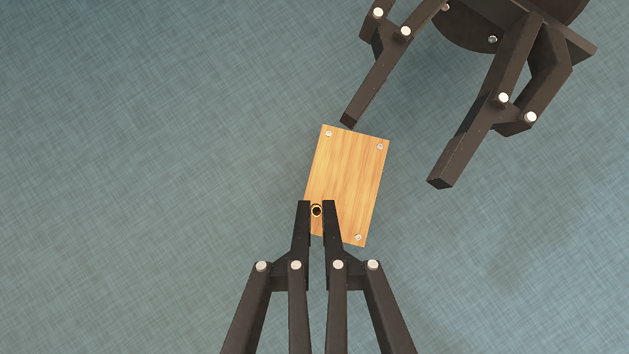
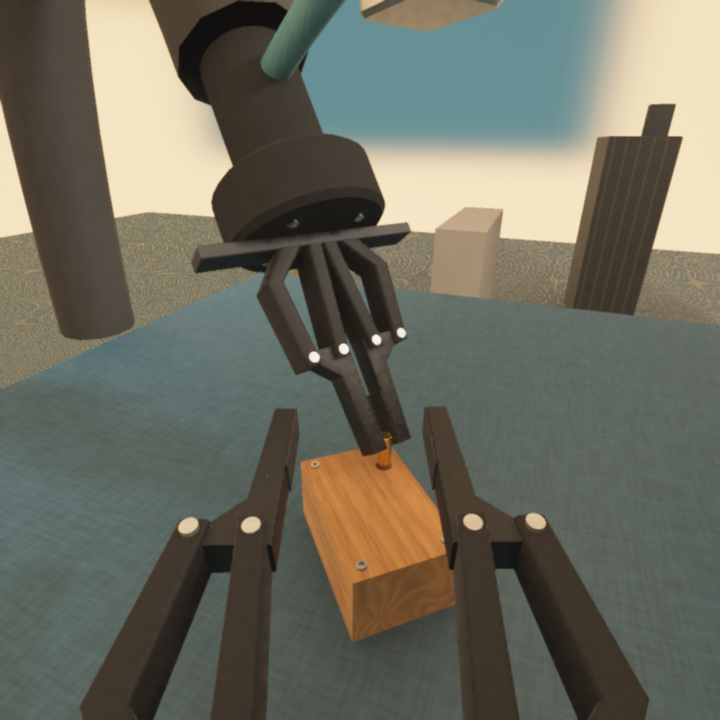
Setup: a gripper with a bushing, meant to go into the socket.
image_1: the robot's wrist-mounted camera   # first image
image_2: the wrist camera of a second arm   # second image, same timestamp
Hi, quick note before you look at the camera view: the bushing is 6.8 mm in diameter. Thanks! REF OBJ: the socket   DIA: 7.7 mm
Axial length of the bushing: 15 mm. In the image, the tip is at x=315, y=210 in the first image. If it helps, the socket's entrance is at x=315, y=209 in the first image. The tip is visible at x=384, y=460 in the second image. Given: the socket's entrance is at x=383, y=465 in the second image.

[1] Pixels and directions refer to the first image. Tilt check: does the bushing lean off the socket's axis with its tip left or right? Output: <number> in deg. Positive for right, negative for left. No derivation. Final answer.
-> -2
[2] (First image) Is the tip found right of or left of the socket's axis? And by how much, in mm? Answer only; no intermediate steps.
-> 0.0 mm
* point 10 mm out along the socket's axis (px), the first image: x=315, y=210
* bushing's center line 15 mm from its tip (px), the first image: x=316, y=211
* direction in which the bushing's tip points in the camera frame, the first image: [-0.03, 0.10, 0.99]
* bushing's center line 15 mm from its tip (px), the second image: x=384, y=435
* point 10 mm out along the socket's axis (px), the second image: x=384, y=447
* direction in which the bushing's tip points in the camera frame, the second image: [0.00, 0.88, 0.47]
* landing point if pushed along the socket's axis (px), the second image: x=383, y=464
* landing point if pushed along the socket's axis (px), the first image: x=315, y=209
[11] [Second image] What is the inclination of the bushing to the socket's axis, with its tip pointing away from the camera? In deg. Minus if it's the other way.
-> 3
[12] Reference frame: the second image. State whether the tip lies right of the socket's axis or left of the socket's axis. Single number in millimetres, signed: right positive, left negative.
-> -0.1
